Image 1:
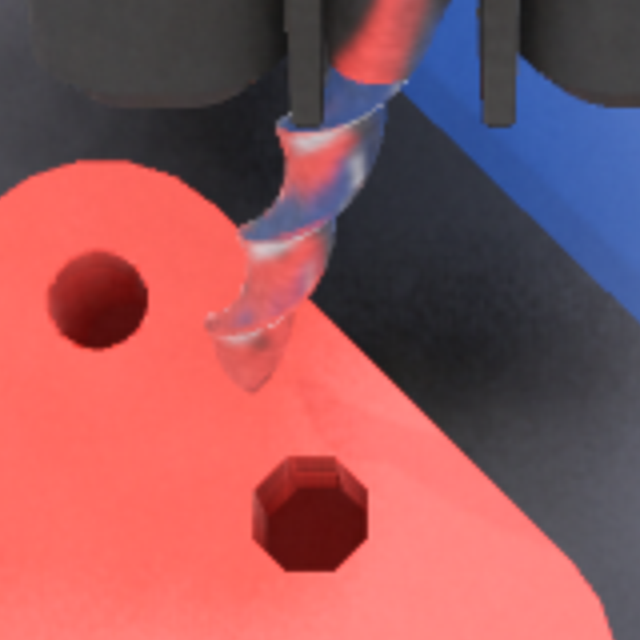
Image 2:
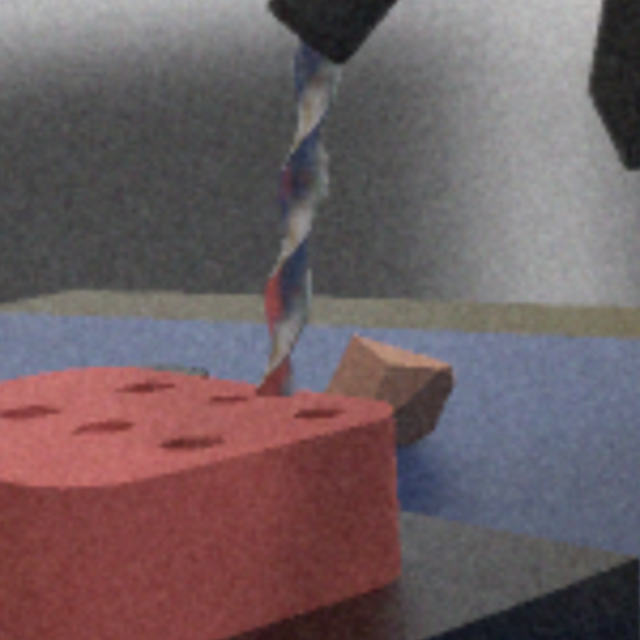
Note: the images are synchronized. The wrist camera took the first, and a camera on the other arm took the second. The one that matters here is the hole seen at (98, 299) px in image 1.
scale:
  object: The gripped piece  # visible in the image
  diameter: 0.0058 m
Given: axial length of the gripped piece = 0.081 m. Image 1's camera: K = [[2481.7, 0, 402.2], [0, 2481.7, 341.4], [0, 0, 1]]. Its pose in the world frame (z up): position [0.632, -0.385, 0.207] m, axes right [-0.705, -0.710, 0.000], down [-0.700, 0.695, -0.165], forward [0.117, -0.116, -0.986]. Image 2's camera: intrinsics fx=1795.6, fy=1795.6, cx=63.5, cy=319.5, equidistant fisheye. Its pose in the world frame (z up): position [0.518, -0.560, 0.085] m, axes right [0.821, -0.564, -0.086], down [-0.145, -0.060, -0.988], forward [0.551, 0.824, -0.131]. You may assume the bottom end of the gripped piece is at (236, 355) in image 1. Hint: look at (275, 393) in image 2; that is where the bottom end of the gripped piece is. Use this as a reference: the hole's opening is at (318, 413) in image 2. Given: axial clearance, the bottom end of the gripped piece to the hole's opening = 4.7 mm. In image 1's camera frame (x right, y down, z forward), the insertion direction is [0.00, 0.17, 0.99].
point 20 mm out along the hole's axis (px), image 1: (58, 239)

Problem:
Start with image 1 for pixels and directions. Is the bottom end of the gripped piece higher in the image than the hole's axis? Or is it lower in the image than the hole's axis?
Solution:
lower

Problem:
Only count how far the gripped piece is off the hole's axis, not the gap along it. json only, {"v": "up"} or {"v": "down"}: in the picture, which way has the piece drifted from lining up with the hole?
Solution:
{"v": "down"}
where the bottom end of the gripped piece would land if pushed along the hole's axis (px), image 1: (241, 366)
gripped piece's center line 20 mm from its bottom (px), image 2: (295, 239)
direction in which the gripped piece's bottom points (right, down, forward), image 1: [-0.21, 0.36, 0.91]

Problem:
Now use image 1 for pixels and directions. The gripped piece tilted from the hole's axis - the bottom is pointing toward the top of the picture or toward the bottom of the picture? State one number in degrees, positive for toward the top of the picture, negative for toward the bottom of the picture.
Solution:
-12

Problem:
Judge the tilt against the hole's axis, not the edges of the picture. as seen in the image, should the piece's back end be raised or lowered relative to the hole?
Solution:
it should be lowered.
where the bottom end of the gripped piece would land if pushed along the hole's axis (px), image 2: (277, 431)
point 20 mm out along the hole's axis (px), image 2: (307, 258)

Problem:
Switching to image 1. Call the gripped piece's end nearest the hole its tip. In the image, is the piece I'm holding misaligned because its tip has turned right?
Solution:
No

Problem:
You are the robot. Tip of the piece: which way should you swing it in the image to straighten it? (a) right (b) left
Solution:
a
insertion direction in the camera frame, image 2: [0.09, 0.99, 0.13]
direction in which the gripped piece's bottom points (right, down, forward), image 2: [-0.08, 0.93, 0.37]
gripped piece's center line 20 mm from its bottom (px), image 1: (287, 234)
